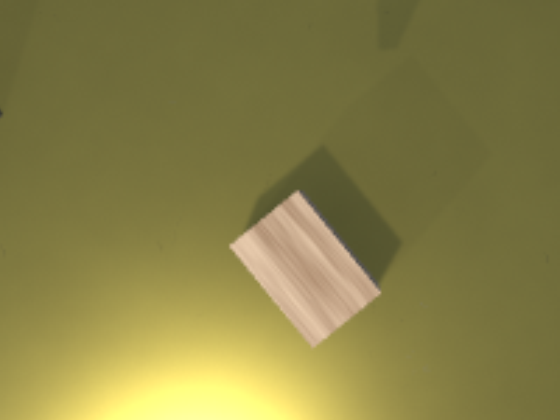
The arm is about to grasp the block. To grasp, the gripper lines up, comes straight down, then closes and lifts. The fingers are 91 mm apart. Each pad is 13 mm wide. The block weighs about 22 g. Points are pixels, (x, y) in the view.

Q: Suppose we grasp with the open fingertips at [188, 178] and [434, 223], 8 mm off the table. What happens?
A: A finger catches its edge, and pushes it aside.
